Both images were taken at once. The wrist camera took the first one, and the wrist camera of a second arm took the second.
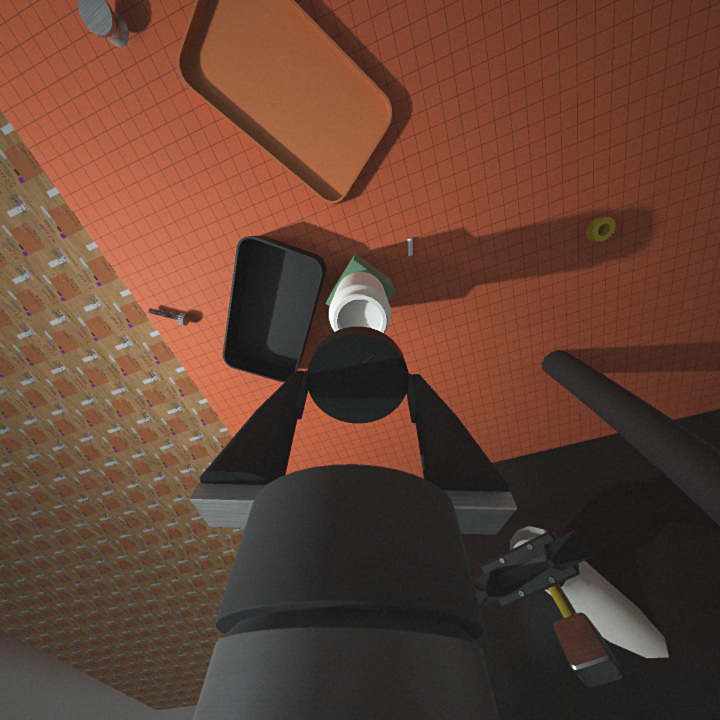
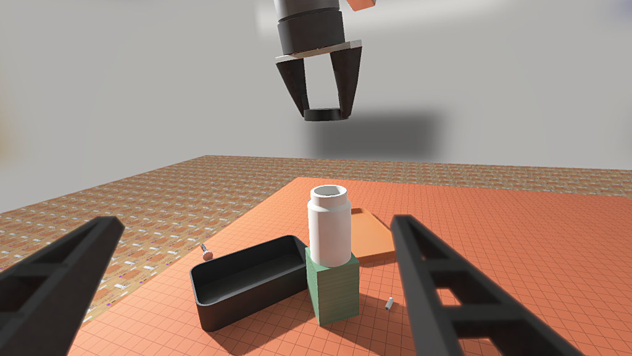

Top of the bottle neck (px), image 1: [359, 321]
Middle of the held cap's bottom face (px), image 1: [358, 371]
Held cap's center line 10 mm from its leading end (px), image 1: [357, 380]
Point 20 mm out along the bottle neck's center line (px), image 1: [359, 329]
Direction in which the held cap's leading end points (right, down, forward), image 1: [0.01, -0.43, 0.90]
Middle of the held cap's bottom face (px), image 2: [326, 119]
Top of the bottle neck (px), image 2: [328, 190]
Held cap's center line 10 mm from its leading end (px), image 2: [326, 110]
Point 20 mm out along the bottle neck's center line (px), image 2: [328, 175]
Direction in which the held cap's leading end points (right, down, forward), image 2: [0.04, 0.96, 0.29]
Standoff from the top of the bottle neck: 87.9 mm
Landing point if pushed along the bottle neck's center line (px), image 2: [328, 190]
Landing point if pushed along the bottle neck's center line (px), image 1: [359, 322]
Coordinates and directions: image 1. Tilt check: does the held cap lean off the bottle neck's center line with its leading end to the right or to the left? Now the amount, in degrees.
0.1° left
